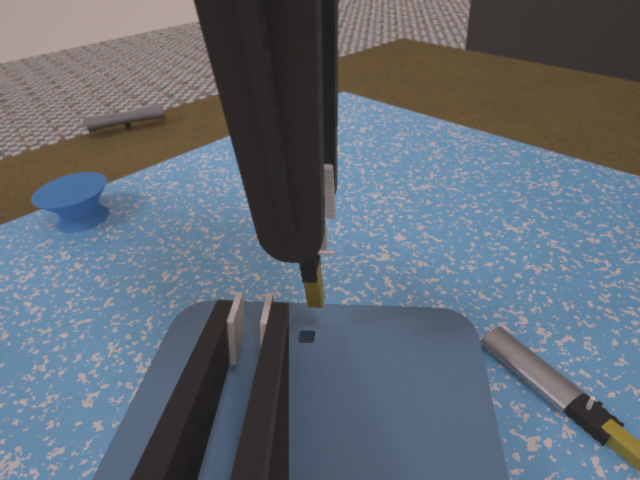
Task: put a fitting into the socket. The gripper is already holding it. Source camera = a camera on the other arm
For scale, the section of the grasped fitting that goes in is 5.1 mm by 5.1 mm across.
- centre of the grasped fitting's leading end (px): (316, 301)
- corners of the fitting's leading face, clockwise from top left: (309, 294), (325, 295), (322, 308), (306, 307)
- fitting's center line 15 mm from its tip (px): (311, 269)
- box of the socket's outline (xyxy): [297, 330, 315, 343]
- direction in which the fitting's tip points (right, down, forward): [0.09, 0.73, 0.68]
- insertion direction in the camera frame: [0.07, 0.80, 0.60]
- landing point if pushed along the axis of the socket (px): (319, 329)

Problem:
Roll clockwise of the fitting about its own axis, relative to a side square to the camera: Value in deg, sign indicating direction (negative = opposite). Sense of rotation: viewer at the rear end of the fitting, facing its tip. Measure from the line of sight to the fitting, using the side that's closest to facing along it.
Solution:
16

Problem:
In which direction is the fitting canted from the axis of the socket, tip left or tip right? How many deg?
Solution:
right, 2°

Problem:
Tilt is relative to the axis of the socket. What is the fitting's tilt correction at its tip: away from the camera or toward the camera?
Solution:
The tip needs 6° toward the camera.

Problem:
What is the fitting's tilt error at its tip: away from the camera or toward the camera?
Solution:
The tip is off by 6° away from the camera.

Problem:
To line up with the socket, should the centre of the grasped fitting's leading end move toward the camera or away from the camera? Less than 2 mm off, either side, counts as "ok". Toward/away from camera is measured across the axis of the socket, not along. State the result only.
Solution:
toward

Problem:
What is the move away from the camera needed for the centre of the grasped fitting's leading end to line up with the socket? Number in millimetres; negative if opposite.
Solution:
-2
